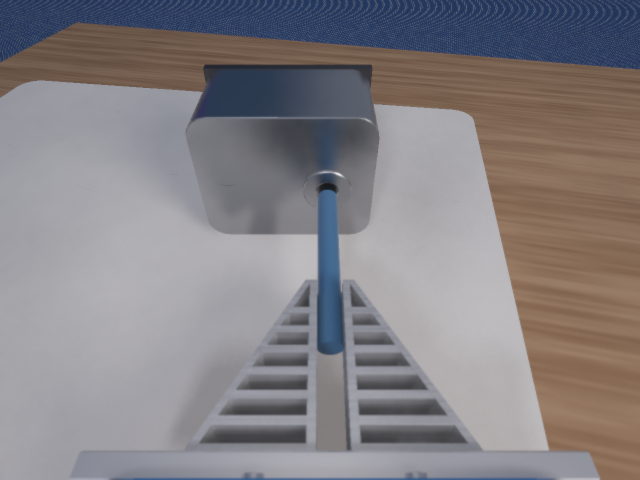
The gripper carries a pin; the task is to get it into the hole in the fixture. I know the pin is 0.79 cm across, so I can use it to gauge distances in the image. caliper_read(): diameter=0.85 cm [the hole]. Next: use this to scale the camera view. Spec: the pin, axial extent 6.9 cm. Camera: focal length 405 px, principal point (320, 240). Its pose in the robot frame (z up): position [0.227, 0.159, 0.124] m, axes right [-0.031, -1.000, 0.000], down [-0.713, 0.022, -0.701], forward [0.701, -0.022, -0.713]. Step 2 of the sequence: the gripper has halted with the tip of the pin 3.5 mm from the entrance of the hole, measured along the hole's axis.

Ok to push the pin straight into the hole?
Yes. It's lined up and straight, so slide it straight in.

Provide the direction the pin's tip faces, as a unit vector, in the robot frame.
[1.00, -0.03, 0.00]

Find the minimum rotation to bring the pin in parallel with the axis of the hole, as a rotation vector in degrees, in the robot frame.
[0, 0, 0]
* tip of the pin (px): (327, 197)
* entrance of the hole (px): (327, 192)
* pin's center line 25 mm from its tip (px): (328, 240)
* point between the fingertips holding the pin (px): (329, 294)
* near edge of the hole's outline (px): (327, 183)
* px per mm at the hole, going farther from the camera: 1.9
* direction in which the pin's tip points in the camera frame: [0.00, -0.71, 0.70]
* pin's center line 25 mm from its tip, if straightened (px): (328, 240)
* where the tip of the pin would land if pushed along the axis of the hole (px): (327, 192)
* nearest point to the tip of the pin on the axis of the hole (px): (327, 197)
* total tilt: 0°
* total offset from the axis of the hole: 0.00 cm
